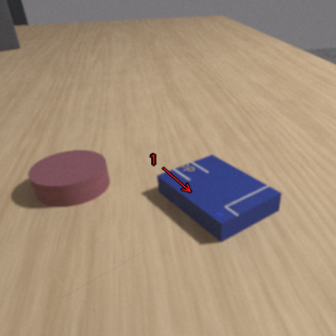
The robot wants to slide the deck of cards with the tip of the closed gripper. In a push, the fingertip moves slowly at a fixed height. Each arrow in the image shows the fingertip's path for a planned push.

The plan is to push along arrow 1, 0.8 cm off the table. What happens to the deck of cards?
It slides, and turns counterclockwise by about 15° (seen from above).
